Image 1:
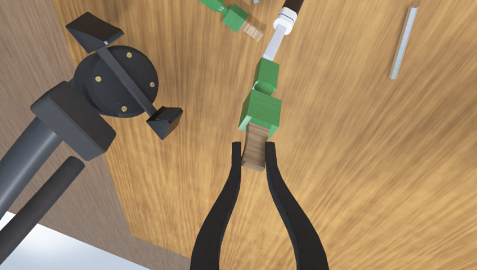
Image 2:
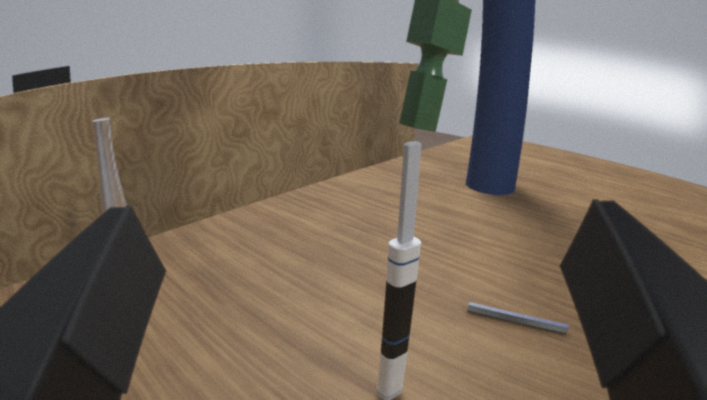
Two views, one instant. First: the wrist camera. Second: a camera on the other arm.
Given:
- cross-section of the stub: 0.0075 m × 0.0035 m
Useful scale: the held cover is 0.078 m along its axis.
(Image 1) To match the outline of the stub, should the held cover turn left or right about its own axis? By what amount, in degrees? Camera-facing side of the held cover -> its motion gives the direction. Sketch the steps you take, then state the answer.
Across its leading end, its midline runs from (258, 61) to (276, 69)
Matched to the stub, that would run from (258, 61) to (276, 68)
So it's rolled about 1° right
Answer: left, 1 degree
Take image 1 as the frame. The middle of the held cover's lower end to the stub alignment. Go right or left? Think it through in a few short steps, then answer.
Leading end at (267, 65), stub at (267, 58)
Gap along the axis ≈ 5.8 mm
Pushed straight on, it lands at (270, 60)
Its miss has a component of 3.3 px right
Scale that way ≈ 1.49 px/mm
Offset = 3.3 / 1.49 = 2.2 mm
Answer: left
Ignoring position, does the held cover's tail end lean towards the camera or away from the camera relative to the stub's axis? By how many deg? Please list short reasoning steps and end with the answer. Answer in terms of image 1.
Leading end at (267, 65)
50 mm back along its center line: (258, 123)
If it were straight, that would be at (244, 115)
The difference has a component of 2.7 px away from the camera
At about 1.23 px/mm, that's 2.7 / 1.23 = 2.2 mm
Its tail end leans asin(2.2 / 50) = 3° that way, so its leading end points towards the camera
Answer: away, 3 degrees
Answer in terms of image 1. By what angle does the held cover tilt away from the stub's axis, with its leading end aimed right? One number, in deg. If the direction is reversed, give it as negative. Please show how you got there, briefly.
Leading end at (267, 65)
50 mm back along its center line: (258, 123)
If it were straight, that would be at (244, 115)
The difference has a component of 16.4 px right
At about 1.78 px/mm, that's 16.4 / 1.78 = 9.2 mm
Its tail end leans asin(9.2 / 50) = 11° that way, so its leading end points left
Answer: -11
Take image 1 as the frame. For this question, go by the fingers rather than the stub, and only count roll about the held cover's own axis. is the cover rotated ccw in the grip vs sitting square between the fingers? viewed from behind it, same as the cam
no
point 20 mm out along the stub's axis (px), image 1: (258, 76)
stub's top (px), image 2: (412, 142)
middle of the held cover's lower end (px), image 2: (417, 127)
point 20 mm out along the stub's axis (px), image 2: (415, 93)
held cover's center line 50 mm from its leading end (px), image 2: (442, 9)
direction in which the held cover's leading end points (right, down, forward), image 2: [-0.20, 0.94, 0.26]
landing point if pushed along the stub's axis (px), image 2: (416, 141)
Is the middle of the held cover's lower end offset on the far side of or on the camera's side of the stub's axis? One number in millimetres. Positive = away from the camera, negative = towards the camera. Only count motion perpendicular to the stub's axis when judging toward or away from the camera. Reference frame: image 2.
1.6
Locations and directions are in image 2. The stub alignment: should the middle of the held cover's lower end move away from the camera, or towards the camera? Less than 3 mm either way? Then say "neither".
neither
